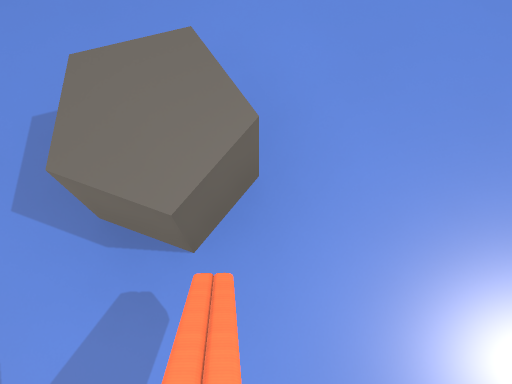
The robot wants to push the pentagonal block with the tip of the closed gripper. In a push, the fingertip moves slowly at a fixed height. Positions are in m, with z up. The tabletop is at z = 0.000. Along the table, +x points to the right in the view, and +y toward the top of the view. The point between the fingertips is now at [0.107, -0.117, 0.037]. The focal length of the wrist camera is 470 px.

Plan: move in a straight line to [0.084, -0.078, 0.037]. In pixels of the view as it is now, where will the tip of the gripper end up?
[131, 138]

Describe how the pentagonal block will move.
It slides, and turns clockwise by about 20° (seen from above).

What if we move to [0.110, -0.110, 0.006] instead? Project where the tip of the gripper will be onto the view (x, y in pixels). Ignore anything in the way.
[232, 279]
